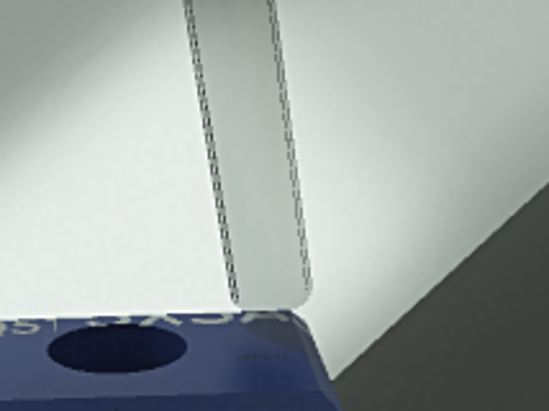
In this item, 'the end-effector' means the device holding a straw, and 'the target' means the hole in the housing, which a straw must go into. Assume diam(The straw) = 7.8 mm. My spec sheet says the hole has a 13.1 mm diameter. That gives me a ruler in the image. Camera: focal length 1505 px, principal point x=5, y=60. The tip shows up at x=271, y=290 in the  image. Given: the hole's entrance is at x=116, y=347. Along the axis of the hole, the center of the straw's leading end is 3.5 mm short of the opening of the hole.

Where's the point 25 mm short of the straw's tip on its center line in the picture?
x=237, y=61
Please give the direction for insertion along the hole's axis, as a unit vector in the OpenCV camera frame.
[0.06, 0.98, 0.17]
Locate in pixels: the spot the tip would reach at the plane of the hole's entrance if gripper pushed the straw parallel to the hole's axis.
x=271, y=324
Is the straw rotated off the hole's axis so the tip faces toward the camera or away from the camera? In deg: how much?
away, 18°
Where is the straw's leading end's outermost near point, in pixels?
x=275, y=315
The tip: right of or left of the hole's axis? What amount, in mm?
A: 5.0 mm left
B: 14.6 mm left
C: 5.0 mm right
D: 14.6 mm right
D
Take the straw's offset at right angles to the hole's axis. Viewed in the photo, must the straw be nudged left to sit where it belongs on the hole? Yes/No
Yes
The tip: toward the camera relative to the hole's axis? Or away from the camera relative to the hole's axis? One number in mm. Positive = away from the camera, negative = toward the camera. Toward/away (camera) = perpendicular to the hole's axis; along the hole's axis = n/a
5.5
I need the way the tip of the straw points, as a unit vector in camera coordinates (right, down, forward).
[0.20, 0.87, 0.45]
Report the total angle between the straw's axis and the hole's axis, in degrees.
19°
